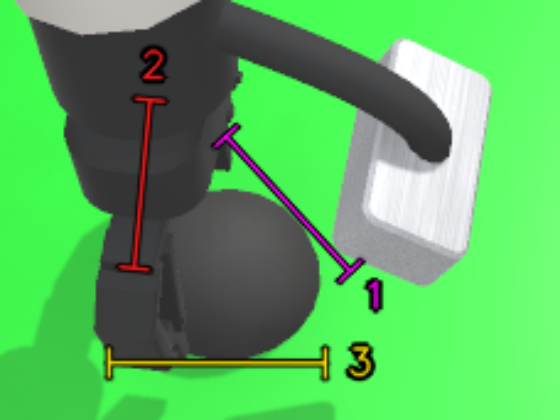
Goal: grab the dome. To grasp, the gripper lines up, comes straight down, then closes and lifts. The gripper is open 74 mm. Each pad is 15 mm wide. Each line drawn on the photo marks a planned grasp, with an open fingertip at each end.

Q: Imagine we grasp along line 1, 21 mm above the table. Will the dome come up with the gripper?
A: No.
